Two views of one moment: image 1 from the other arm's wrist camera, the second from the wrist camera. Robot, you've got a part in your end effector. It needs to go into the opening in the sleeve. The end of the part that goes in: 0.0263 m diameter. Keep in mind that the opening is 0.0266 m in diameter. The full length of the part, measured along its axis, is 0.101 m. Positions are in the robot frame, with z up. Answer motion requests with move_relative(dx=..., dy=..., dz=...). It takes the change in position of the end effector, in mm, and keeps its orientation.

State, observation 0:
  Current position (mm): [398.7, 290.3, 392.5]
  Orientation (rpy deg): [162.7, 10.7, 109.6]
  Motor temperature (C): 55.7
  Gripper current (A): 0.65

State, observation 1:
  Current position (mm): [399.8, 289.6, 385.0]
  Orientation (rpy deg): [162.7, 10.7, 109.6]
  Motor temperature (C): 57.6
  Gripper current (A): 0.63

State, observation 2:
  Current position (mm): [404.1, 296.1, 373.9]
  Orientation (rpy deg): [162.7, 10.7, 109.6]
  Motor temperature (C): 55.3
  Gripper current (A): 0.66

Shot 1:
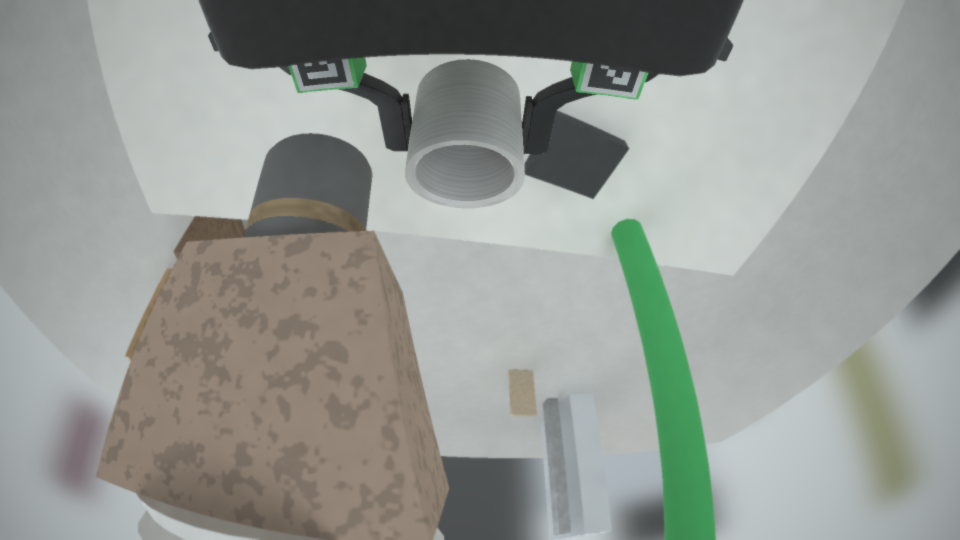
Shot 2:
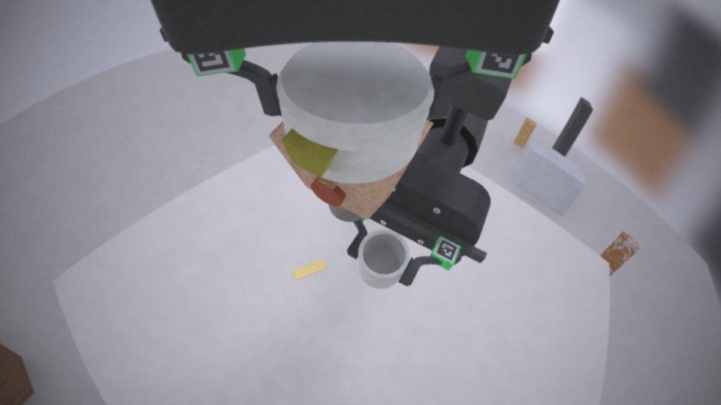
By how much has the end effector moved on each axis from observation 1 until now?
[4.3, 6.5, -11.1]
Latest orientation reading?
[162.7, 10.7, 109.6]
